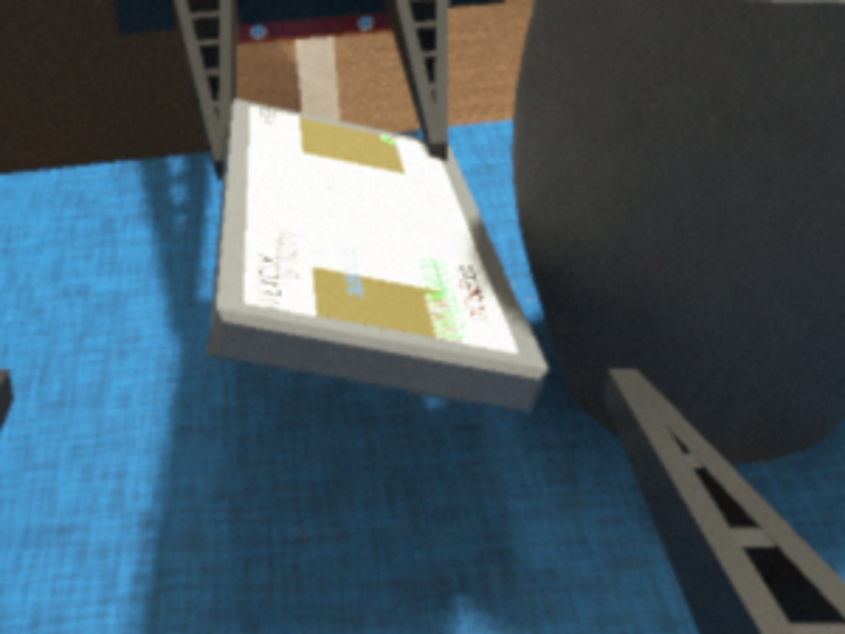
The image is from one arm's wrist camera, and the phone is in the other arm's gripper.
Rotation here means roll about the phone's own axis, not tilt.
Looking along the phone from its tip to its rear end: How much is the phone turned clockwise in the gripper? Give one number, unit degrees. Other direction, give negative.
16.8
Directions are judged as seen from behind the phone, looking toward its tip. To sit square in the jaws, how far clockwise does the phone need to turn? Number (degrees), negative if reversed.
16.8
